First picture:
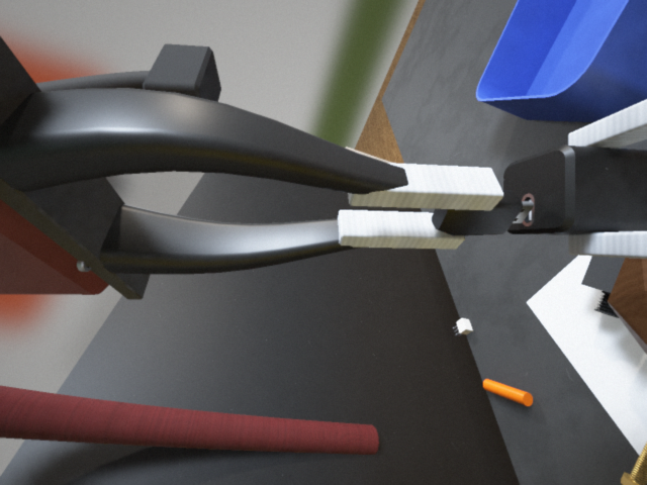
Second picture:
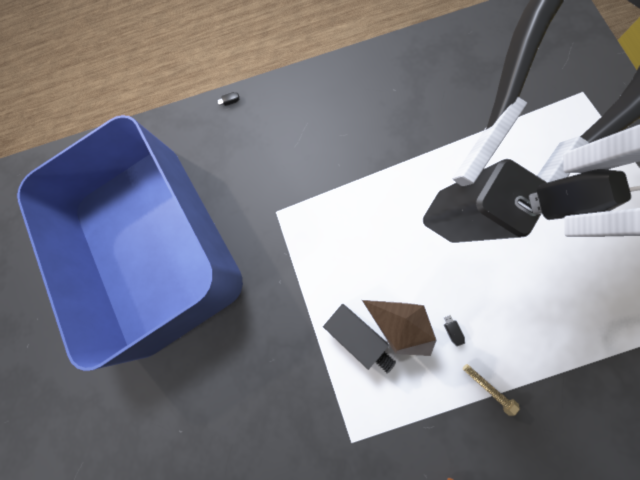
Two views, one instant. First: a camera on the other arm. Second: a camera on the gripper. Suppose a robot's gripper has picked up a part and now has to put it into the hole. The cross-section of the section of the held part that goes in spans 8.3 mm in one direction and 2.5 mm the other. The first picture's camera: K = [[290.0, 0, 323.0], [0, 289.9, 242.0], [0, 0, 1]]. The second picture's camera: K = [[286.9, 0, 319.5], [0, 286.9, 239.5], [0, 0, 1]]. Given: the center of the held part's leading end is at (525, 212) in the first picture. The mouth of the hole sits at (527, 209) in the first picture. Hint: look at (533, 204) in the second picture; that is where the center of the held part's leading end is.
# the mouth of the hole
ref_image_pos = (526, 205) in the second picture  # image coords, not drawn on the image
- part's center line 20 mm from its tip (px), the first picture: (469, 213)
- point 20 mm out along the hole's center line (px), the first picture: (471, 208)
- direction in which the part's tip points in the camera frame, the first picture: [0.99, -0.04, 0.16]
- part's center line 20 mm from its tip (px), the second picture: (584, 194)
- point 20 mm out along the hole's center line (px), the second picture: (573, 195)
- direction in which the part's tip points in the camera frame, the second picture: [-0.08, 0.04, 1.00]
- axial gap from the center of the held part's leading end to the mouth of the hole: 1.7 mm
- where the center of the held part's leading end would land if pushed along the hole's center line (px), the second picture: (530, 205)
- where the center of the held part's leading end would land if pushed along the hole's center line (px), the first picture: (530, 212)
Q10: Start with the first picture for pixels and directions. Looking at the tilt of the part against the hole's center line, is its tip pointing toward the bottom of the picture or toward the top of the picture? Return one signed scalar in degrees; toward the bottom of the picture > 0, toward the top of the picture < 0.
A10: -2
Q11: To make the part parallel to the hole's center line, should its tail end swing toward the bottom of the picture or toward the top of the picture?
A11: up
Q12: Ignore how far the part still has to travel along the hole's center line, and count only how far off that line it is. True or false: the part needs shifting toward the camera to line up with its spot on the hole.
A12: False
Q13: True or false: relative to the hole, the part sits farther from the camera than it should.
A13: False
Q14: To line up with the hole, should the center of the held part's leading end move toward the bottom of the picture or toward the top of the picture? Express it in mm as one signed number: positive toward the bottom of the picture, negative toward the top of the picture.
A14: -0.9
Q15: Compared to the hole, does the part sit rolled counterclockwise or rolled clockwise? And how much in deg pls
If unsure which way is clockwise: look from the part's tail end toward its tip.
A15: 44° clockwise
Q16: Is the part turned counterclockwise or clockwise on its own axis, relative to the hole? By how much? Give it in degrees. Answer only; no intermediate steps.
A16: 44° clockwise
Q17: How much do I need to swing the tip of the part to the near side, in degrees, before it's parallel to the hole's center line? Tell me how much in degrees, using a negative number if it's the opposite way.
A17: 1
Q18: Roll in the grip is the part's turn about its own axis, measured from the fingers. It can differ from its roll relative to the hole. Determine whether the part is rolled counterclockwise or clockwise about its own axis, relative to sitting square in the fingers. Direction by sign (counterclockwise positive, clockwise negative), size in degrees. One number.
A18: 13
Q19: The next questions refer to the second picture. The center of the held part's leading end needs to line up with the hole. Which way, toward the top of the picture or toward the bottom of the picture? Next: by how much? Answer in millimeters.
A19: 0.0 mm
